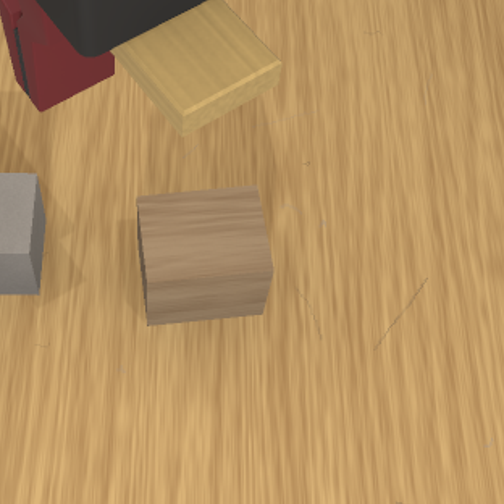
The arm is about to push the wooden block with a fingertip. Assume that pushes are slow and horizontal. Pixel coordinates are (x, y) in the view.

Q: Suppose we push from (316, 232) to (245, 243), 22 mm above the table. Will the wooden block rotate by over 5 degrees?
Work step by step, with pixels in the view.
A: In the view, it goes mostly left.
The center of mass is at (201, 256). Projected to the push's height, it's at (202, 248).
The push's line passes through the center of mass.
Pushing left, through the center of mass, slides it with almost no turn.
Answer: No.
